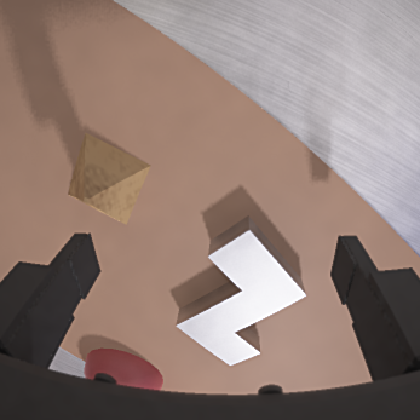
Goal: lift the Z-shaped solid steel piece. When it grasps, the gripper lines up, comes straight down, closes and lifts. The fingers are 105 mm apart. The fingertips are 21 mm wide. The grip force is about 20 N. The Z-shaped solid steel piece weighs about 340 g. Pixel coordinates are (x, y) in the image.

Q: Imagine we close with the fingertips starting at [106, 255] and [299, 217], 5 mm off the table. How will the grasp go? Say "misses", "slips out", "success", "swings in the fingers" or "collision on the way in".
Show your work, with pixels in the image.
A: Way in: clear.
The fingers overlap it by 9 mm from their tips.
They meet a corner or a slope.
That's too steep for friction to hold.
Answer: slips out
